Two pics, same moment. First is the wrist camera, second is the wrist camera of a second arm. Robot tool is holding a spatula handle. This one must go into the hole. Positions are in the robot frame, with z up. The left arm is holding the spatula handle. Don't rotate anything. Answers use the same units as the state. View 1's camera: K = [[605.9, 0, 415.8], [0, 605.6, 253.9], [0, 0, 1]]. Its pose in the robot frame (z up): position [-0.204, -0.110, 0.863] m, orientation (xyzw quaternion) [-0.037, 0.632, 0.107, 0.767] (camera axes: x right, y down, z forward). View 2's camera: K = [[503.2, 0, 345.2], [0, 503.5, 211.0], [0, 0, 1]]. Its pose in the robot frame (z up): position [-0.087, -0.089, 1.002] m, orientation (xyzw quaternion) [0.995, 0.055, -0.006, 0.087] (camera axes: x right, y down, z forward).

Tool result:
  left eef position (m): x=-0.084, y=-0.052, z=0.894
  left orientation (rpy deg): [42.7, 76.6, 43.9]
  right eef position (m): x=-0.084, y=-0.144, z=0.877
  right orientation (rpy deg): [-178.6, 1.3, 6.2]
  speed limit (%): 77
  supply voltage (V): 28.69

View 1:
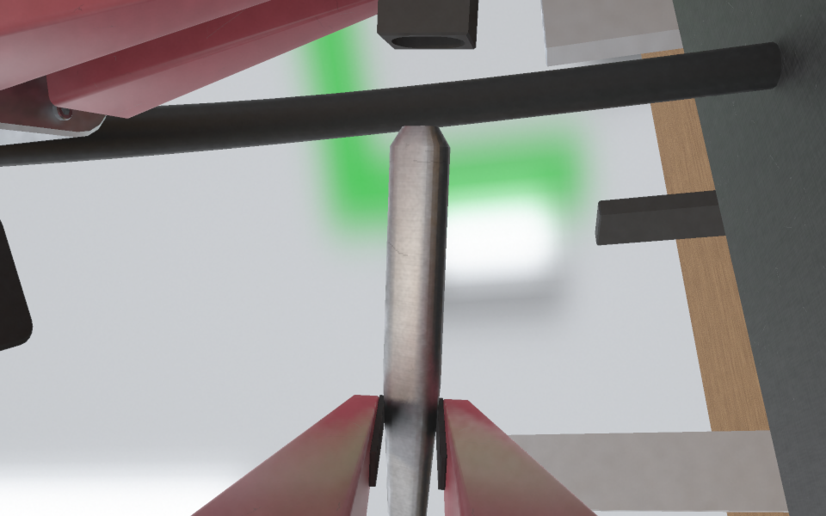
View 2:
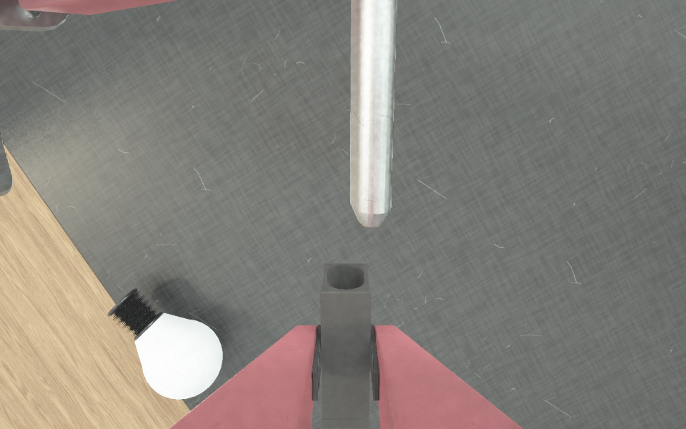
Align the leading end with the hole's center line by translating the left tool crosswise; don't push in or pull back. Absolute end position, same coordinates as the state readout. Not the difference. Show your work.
Now at x=-0.084, y=-0.052, z=0.894
Move by x=-0.006, y=0.000, z=-0.002
x: -0.084 - 0.006 = -0.090
y: -0.052 + 0.000 = -0.052
z: 0.894 - 0.002 = 0.892
Answer: x=-0.090, y=-0.052, z=0.892
